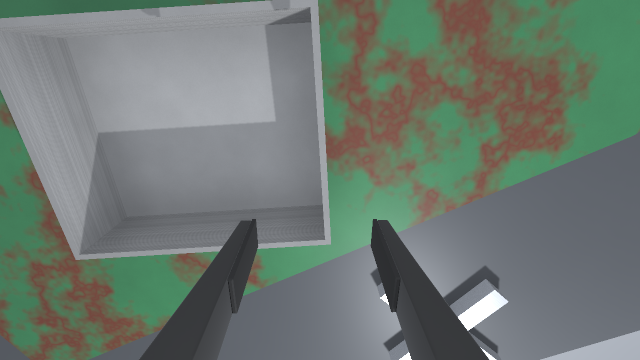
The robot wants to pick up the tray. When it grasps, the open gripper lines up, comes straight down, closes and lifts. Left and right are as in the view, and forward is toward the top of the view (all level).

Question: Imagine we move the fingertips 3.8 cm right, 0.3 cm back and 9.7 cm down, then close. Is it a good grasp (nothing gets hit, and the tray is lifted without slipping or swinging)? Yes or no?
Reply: No

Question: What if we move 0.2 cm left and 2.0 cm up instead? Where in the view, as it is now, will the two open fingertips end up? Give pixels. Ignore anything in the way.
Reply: (241, 261) and (374, 260)

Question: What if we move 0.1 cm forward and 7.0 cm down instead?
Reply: (276, 175) and (352, 175)
